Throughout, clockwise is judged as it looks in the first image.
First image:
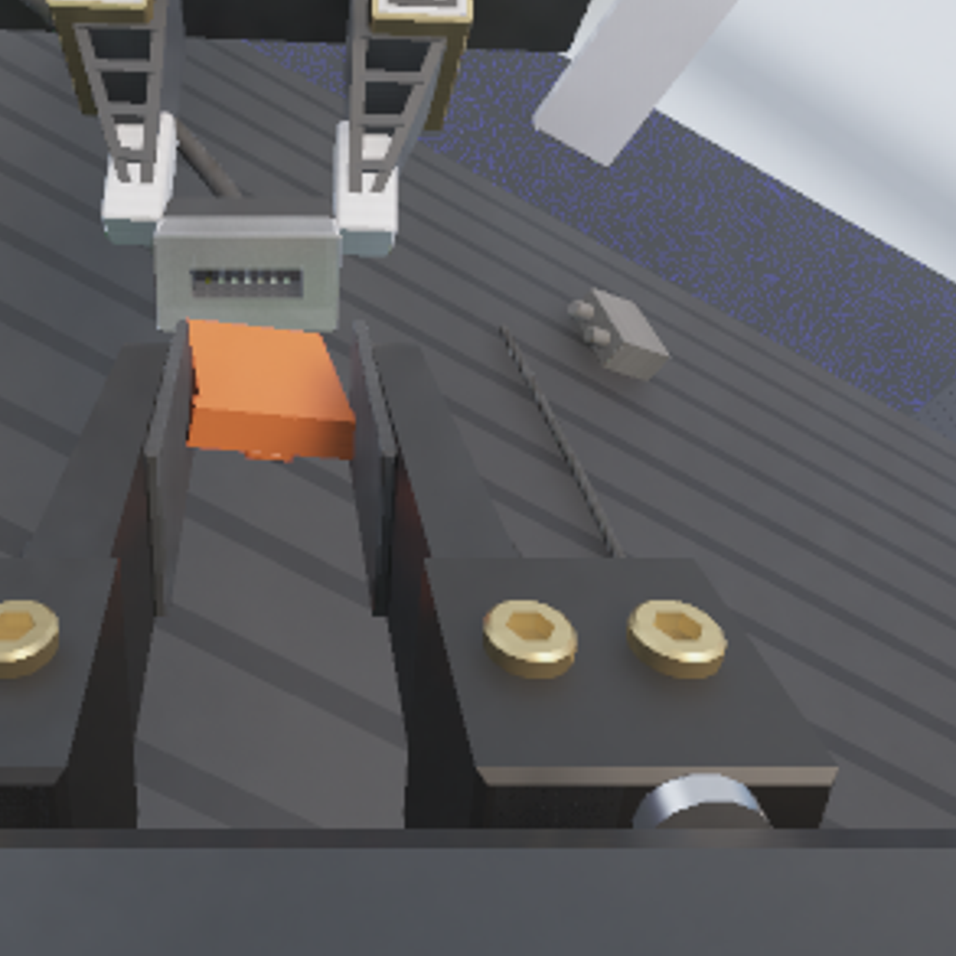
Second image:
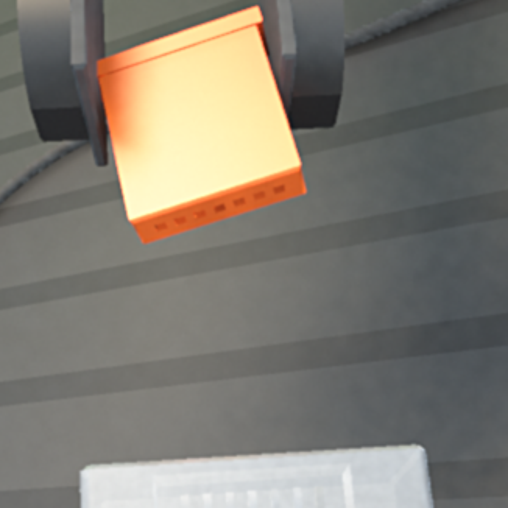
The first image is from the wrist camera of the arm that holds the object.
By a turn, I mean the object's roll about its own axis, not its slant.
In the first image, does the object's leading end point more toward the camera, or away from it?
Away
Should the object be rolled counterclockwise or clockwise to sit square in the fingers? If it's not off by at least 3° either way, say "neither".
Counterclockwise
